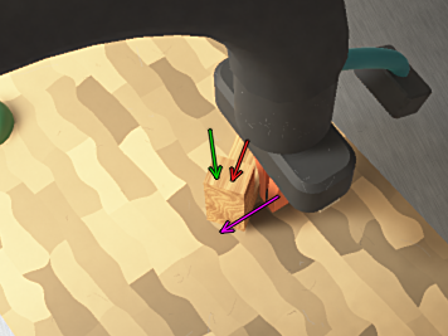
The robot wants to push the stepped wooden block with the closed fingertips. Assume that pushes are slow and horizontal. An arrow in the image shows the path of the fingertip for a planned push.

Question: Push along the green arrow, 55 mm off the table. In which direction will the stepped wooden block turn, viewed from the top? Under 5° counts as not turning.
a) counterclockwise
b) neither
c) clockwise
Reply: a
